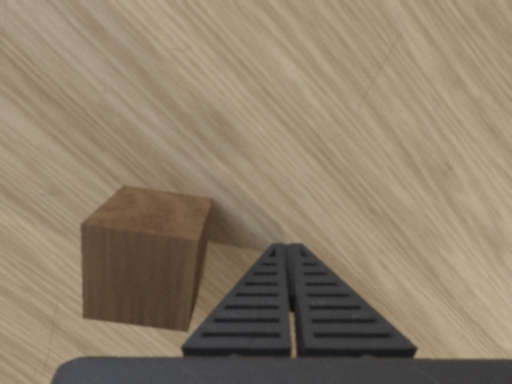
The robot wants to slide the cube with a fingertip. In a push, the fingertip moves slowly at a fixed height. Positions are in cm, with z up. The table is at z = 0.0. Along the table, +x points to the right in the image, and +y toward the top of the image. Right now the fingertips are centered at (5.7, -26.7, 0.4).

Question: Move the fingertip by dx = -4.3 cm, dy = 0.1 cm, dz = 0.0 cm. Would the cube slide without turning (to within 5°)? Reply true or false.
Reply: false

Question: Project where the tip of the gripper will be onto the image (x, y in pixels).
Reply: (181, 249)

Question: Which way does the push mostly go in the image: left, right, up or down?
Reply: left

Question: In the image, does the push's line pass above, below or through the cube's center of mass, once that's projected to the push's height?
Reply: Below it
